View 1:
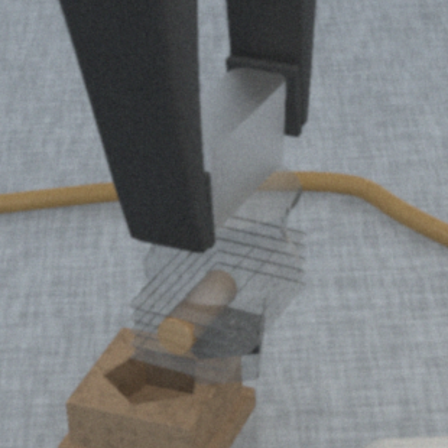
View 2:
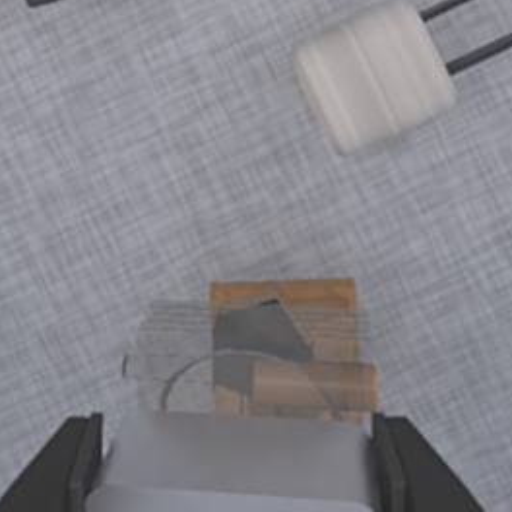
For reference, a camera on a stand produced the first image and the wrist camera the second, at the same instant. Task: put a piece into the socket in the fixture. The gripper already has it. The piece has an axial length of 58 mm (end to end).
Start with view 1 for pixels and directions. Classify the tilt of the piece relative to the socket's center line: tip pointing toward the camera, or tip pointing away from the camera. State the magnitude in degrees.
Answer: Toward, 3°
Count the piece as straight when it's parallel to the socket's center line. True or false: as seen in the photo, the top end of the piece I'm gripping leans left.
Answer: False
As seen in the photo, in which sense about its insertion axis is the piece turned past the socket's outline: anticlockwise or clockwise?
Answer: clockwise
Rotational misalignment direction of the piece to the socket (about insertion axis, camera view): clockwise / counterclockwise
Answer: clockwise
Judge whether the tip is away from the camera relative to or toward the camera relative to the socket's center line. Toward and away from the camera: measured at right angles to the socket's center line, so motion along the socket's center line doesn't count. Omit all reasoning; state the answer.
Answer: Toward
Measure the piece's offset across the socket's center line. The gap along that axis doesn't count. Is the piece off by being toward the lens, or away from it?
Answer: Toward the lens, 1 mm.
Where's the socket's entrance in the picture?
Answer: (154, 374)
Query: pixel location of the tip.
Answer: (220, 361)
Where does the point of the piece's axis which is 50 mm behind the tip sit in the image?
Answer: (222, 146)
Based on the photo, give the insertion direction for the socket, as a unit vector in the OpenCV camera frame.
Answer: [0.11, 0.87, 0.48]
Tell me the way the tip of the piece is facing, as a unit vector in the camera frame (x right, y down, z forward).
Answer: [0.05, 0.90, 0.44]
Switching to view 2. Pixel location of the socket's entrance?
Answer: (287, 389)
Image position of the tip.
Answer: (261, 334)
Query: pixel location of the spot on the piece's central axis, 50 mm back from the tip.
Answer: (236, 499)
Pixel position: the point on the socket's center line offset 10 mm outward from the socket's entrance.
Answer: (289, 418)
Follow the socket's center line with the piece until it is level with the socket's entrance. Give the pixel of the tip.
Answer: (262, 326)
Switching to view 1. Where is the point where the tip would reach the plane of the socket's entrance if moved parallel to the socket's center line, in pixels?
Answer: (220, 374)
